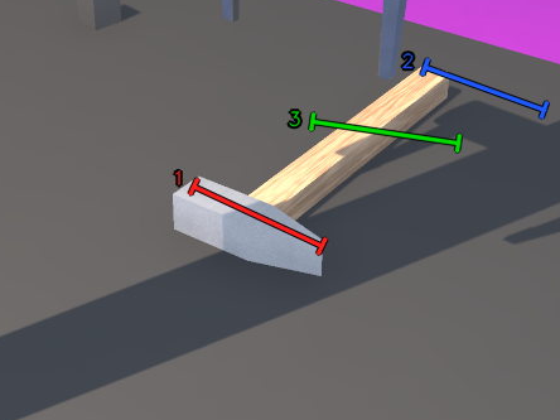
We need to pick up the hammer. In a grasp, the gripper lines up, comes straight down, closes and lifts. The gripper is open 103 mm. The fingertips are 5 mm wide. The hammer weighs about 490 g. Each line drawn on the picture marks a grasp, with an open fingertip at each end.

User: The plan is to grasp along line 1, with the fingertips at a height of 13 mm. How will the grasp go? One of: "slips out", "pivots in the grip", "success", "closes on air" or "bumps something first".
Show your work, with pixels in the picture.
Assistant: Open fingertips: (193, 186) and (321, 246)
Way in: clear.
The fingers overlap it by 13 mm from their tips.
Width at the pads: 25 mm
Once gripped, the pads press on it head-on.
Weight: about 490 g
Center of mass: (255, 212), 5 mm horizontally from the middle of where it's gripped
The pads can hold that.
Answer: success
